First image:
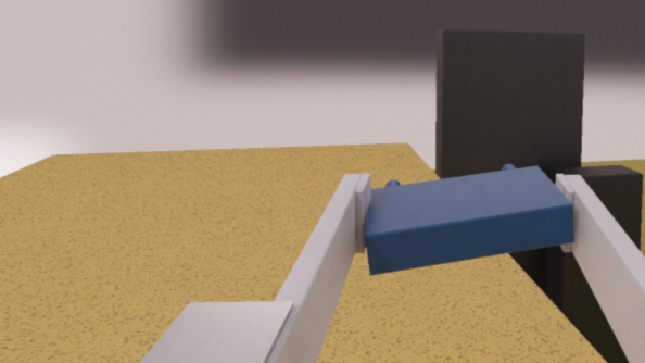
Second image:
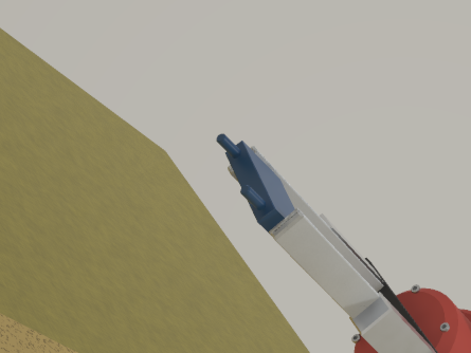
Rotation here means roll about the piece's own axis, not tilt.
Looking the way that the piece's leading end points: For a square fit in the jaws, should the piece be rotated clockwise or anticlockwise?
clockwise
